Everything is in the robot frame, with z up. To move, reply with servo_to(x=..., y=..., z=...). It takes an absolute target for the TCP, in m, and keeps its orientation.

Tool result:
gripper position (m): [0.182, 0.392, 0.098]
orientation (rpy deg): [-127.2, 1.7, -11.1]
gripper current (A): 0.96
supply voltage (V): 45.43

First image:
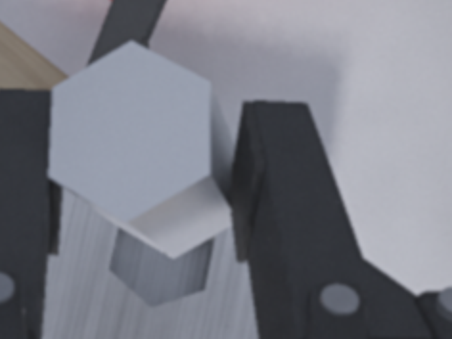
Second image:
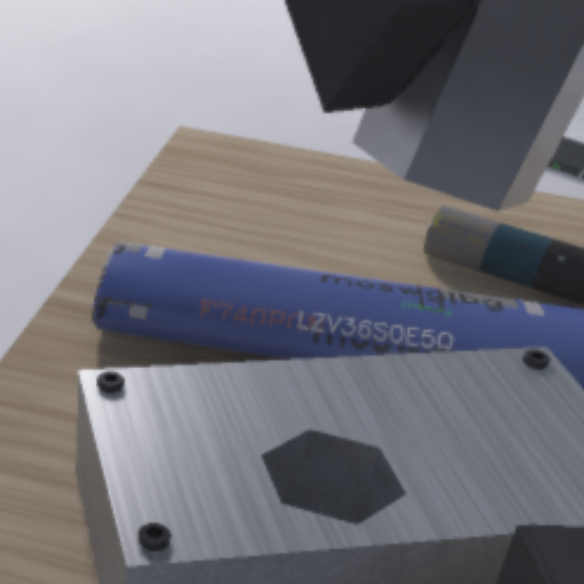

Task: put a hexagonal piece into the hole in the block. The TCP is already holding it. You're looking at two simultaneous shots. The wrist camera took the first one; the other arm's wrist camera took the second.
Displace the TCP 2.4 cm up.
servo_to(x=0.182, y=0.392, z=0.122)
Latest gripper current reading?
0.96 A
